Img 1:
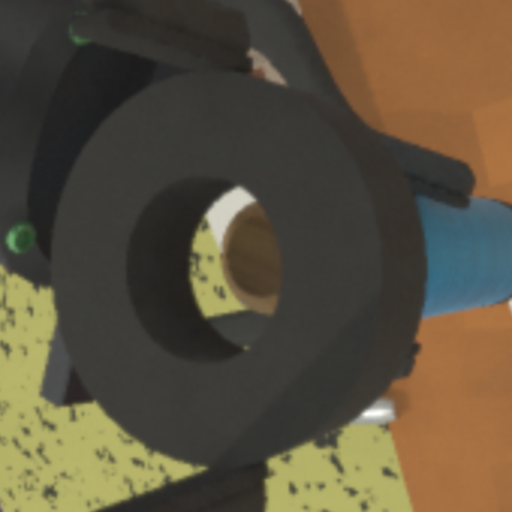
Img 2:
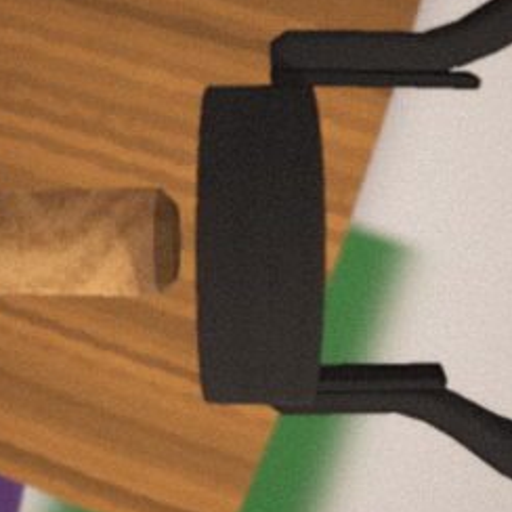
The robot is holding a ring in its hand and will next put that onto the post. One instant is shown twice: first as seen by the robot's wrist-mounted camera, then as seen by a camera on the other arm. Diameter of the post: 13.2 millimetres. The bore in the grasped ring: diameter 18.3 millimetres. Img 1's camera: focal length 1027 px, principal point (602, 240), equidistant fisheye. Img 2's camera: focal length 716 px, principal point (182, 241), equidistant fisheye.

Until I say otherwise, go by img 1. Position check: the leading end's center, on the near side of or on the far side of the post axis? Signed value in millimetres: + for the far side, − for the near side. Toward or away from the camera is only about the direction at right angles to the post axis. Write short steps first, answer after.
Img 1: leading end at (260, 267), post at (261, 256)
Img 2: leading end at (207, 244), post at (177, 241)
Let g be the gap along the axis, d the offset away from img 1's camera, and s the offset downward in img 1
s ≈ 1.2 mm
In img 1 it looks 0.1 mm out along the axis: 0.48 g + 0.88 d - 0.01 s = 0.1
In img 2 it looks 3.8 mm out along the axis: 0.99 g - 0.1 d + 0.04 s = 3.8
Solving: g = 3.6 mm, d = -1.8 mm
Answer: -1.8
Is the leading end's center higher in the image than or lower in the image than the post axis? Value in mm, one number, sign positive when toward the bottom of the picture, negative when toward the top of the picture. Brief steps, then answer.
Leading end at (260, 267), post at (261, 256)
Gap along the axis ≈ 3.6 mm
Pushed straight on, it lands at (276, 266)
Its miss has a component of 10.7 px toward the bottom of the picture
Scale that way ≈ 8.98 px/mm
Offset = 10.7 / 8.98 = 1.2 mm
Answer: 1.2
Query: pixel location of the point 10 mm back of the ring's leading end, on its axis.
(213, 269)
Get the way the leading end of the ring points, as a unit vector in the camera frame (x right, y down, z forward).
[0.17, 0.00, 0.99]
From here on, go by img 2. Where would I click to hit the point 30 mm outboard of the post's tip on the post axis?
(424, 241)
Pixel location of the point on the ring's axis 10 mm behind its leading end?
(289, 244)
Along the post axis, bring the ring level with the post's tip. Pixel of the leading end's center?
(179, 244)
